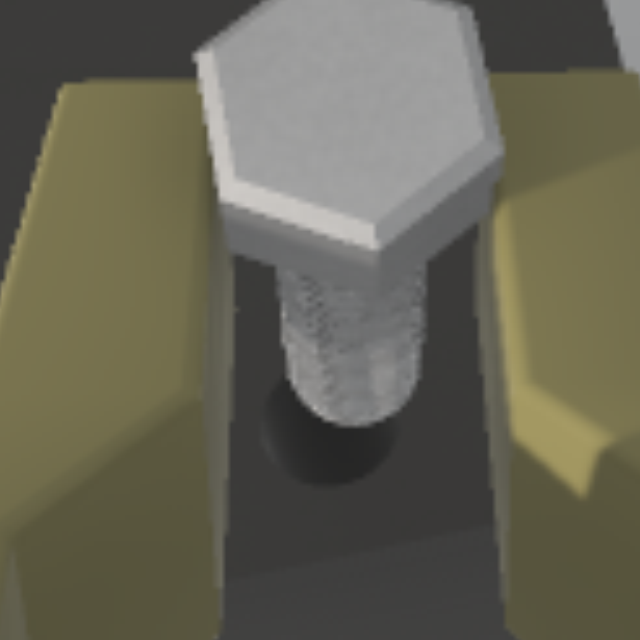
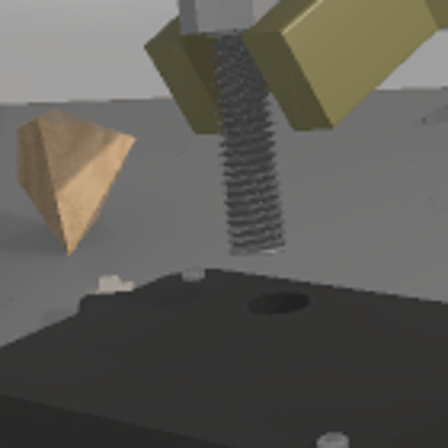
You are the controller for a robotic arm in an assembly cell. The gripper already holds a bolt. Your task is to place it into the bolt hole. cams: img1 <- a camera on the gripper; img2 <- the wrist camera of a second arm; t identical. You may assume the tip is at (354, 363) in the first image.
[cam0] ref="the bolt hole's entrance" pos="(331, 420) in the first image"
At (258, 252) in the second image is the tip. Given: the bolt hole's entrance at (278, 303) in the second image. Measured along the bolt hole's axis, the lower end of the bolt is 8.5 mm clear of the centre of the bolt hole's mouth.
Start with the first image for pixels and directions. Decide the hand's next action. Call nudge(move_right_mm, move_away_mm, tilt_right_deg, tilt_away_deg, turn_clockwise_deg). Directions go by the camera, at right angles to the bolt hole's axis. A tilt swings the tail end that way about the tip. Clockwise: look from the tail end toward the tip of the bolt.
nudge(-3.1, 0.3, -5, 8, 0)
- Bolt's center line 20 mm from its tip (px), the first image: (352, 261)
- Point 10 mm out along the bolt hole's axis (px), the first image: (310, 365)
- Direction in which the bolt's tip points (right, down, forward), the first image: [0.00, 0.38, 0.93]
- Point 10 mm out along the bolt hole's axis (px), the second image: (272, 244)
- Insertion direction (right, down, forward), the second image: [0.08, 0.96, 0.25]
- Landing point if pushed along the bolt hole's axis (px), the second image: (263, 301)
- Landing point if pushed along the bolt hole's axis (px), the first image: (369, 410)
